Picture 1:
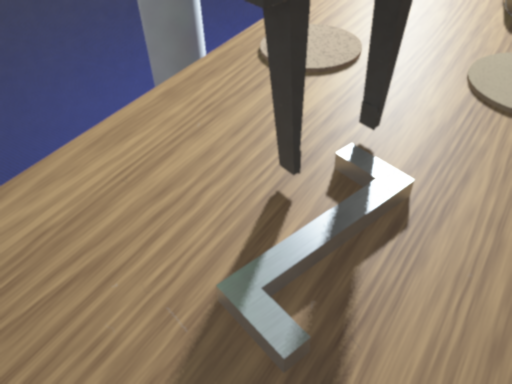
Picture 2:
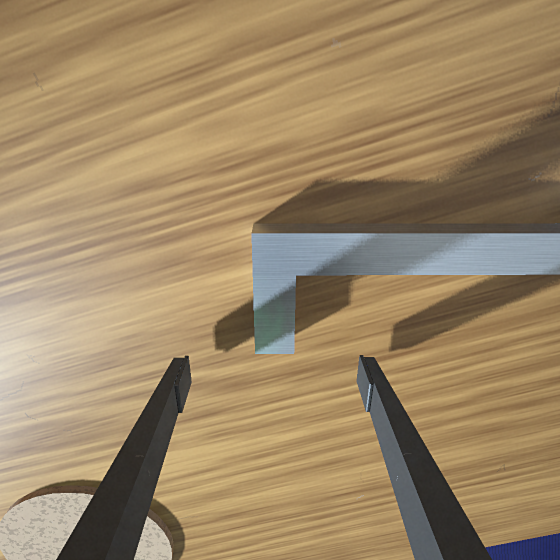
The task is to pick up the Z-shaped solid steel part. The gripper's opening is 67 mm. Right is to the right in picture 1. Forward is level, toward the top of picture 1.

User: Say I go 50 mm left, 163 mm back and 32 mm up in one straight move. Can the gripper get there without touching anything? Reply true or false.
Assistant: true
